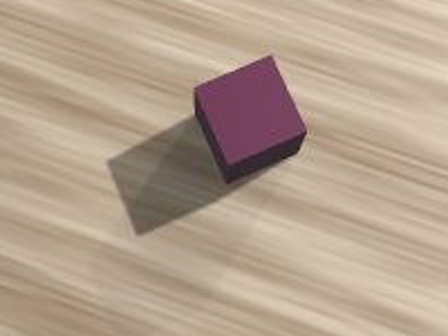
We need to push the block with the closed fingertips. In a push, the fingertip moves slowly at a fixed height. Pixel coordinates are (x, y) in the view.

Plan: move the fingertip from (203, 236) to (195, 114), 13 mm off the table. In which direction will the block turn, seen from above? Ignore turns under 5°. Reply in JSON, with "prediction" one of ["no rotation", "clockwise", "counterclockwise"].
{"prediction": "clockwise"}
